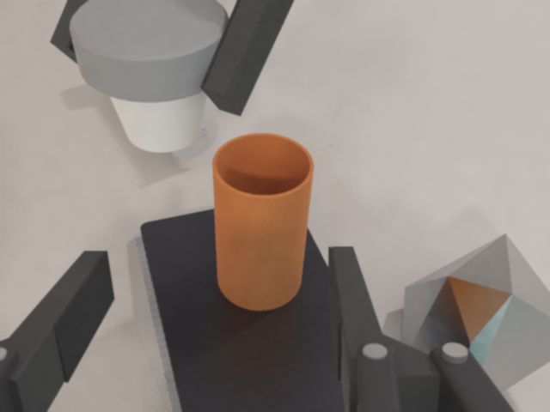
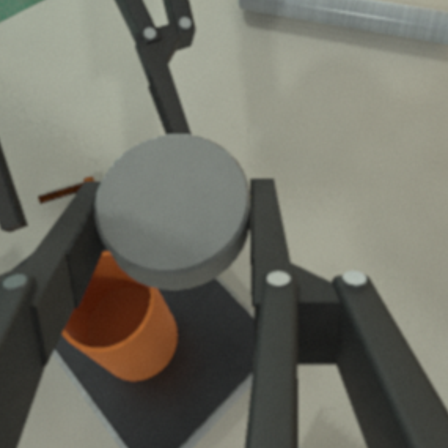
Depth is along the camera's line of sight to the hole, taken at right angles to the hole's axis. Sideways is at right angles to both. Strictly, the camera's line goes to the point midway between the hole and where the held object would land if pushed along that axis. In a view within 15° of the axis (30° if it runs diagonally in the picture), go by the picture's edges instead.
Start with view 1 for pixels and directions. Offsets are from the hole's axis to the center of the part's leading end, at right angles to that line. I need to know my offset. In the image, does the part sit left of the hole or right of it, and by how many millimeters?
Left of it, 31.0 mm
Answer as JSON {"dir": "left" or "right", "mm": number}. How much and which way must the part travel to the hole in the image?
{"dir": "right", "mm": 31.0}
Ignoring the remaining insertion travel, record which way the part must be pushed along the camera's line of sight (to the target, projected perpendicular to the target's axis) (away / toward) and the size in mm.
Toward, 4.1 mm
